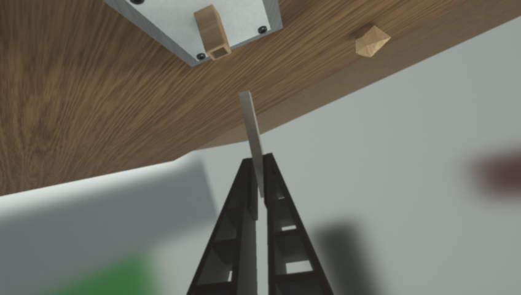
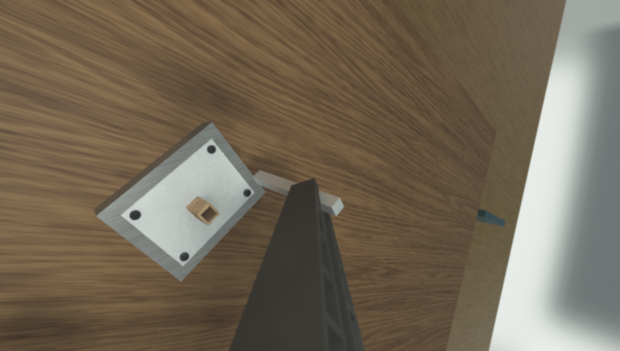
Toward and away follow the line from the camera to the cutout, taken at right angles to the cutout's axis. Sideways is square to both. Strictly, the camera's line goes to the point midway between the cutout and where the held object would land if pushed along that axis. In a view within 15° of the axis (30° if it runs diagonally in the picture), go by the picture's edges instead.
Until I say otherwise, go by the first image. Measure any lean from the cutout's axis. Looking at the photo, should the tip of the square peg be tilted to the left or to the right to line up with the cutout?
To the left.

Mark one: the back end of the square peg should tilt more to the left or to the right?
right

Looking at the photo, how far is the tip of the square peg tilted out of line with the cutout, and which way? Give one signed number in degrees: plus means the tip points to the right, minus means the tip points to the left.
5.6°

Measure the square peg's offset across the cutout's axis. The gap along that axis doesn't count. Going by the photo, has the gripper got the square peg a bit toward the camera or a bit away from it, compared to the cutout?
A bit away from the camera, 39 mm.

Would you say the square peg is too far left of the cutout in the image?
No

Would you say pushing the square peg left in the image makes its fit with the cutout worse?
No
